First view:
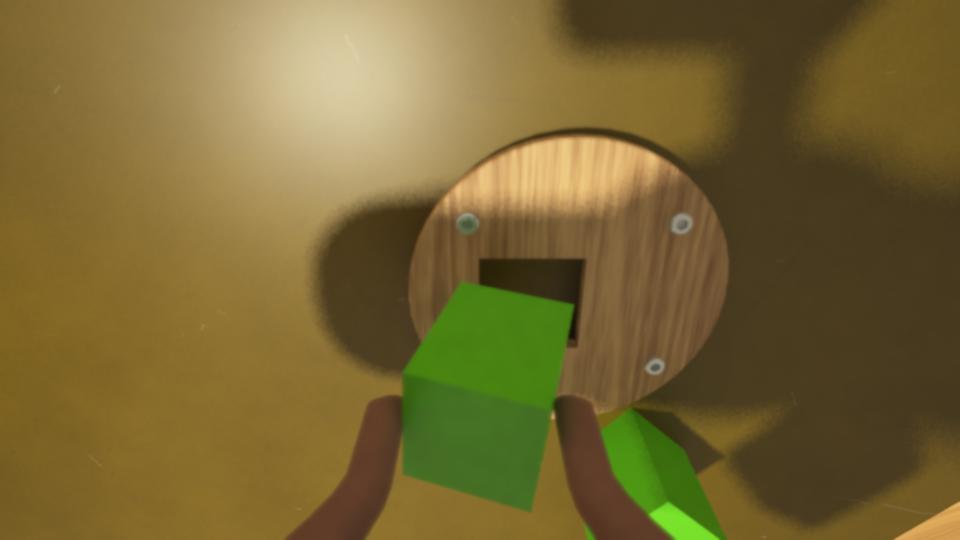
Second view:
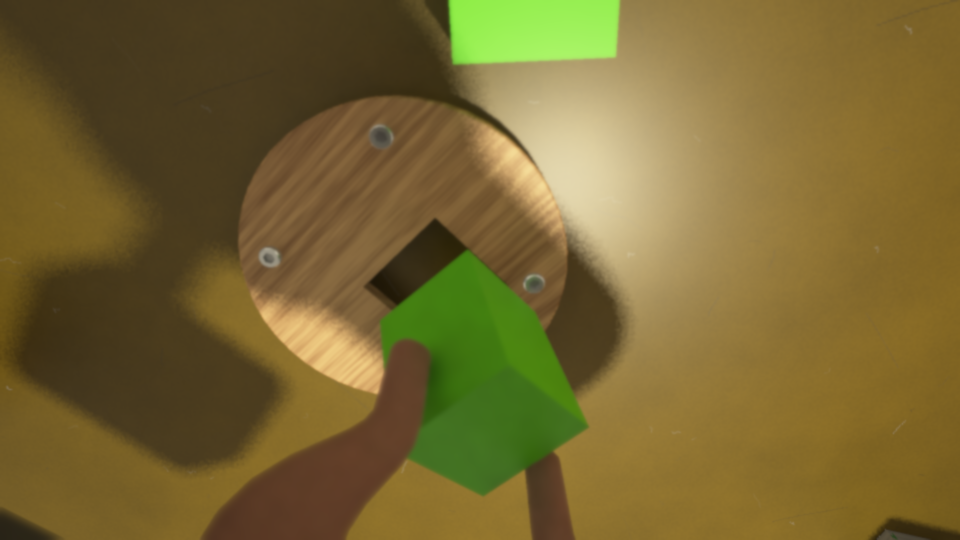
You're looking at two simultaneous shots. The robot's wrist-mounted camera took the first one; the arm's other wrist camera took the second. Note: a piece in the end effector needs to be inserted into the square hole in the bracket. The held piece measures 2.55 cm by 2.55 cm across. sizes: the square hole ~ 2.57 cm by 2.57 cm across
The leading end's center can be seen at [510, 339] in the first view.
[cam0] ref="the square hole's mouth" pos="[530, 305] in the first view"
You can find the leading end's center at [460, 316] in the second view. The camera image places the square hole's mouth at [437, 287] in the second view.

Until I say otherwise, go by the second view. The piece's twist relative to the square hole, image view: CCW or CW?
CW
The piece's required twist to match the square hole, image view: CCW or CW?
CCW
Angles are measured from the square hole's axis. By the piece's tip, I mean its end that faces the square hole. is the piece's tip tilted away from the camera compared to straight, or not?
no
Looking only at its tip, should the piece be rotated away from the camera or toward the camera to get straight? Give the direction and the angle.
Away from the camera, 8.7°
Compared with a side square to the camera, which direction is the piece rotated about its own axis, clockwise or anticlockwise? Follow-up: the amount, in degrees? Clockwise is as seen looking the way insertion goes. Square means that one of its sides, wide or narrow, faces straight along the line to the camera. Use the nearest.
28.0° anticlockwise
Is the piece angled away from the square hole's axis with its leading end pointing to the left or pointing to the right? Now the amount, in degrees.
13.2° left
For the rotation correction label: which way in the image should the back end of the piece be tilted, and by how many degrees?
Left, 13.2°
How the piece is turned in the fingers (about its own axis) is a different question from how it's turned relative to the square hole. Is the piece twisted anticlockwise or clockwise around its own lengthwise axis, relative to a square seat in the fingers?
Clockwise
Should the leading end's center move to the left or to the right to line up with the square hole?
Left
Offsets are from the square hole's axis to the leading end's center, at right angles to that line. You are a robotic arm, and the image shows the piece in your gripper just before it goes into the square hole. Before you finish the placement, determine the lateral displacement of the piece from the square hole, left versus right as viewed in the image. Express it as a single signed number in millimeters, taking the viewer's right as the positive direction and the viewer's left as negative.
+6 mm
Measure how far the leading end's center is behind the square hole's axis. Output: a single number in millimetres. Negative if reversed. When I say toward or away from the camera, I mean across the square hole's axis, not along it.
1
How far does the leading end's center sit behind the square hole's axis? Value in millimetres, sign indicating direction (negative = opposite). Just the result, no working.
1
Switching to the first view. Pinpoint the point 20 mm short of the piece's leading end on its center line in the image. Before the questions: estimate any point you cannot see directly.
[488, 396]
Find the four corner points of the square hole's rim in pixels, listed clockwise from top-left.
[479, 258], [586, 258], [577, 348], [479, 348]
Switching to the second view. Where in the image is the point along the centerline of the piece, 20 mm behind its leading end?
[478, 381]
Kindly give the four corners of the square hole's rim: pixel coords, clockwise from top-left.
[362, 286], [435, 217], [511, 288], [438, 349]
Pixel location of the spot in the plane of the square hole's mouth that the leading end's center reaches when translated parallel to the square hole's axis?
[461, 294]
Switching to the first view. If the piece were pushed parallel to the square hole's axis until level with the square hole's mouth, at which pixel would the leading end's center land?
[508, 315]
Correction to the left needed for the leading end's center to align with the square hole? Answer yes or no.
No
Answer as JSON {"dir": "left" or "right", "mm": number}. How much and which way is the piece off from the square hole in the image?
{"dir": "left", "mm": 6}
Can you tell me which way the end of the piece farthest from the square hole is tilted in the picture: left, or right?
Left
